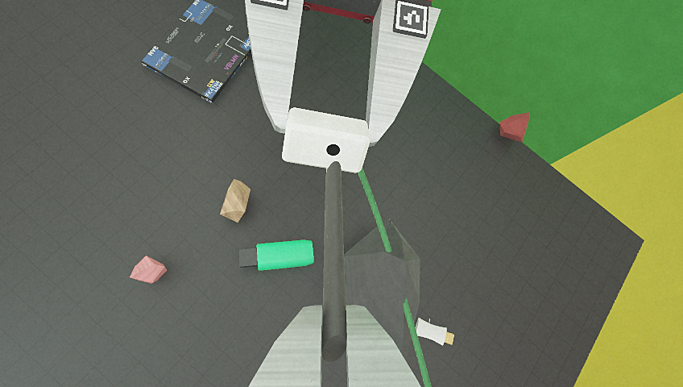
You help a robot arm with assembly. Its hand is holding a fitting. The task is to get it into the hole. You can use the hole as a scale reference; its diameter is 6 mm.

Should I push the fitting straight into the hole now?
Yes. It's lined up and straight, so guide it straight in.

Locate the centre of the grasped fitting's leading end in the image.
(333, 165)

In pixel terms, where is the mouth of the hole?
(333, 150)

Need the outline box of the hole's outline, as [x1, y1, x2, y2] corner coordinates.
[326, 144, 339, 155]

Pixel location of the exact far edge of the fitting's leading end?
(333, 171)

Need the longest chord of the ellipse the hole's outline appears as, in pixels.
14

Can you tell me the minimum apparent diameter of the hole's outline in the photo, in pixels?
11

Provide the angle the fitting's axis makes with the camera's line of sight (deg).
36

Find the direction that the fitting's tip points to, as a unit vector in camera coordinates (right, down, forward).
[-0.02, -0.64, 0.77]

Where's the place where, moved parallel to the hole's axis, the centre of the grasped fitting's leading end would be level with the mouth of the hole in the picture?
(333, 150)

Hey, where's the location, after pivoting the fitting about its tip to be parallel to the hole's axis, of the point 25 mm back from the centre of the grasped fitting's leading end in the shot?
(333, 205)
